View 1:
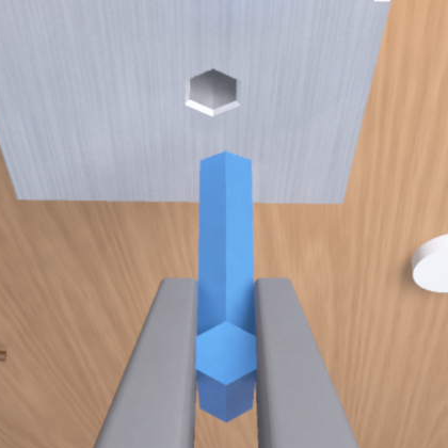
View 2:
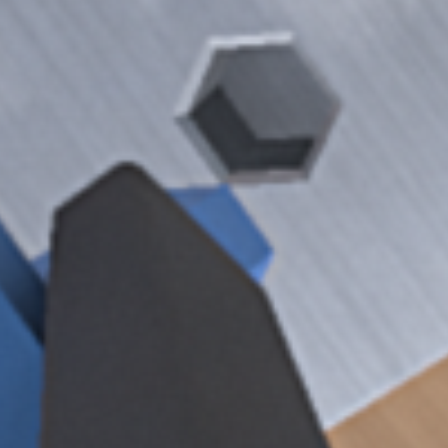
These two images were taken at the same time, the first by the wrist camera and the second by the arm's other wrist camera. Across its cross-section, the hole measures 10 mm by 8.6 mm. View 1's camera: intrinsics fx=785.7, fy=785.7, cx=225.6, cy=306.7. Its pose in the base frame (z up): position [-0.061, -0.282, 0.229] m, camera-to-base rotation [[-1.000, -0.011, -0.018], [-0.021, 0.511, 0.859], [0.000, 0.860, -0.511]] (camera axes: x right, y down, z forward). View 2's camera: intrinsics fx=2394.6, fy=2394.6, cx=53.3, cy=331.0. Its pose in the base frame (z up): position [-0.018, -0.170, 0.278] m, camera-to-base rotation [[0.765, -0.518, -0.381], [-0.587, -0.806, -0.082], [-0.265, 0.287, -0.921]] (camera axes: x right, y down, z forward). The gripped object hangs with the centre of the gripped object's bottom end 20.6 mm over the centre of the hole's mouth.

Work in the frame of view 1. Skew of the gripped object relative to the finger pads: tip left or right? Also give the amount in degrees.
0°
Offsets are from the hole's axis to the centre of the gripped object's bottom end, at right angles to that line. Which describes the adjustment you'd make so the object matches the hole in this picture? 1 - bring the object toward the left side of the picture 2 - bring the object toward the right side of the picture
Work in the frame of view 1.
1
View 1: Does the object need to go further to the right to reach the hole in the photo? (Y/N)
N
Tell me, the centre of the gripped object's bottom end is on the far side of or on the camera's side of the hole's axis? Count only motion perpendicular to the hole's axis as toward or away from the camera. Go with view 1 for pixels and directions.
camera's side
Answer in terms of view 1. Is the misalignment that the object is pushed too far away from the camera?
No
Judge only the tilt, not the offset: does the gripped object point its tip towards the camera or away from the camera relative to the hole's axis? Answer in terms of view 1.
towards
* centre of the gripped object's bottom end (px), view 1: [225, 166]
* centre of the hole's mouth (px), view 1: [212, 93]
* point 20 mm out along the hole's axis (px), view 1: [211, 178]
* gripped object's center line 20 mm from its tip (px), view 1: [226, 274]
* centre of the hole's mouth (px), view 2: [256, 110]
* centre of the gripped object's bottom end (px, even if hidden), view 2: [198, 254]
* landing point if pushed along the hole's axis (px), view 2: [262, 175]
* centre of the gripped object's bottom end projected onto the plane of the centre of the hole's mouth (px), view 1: [225, 77]
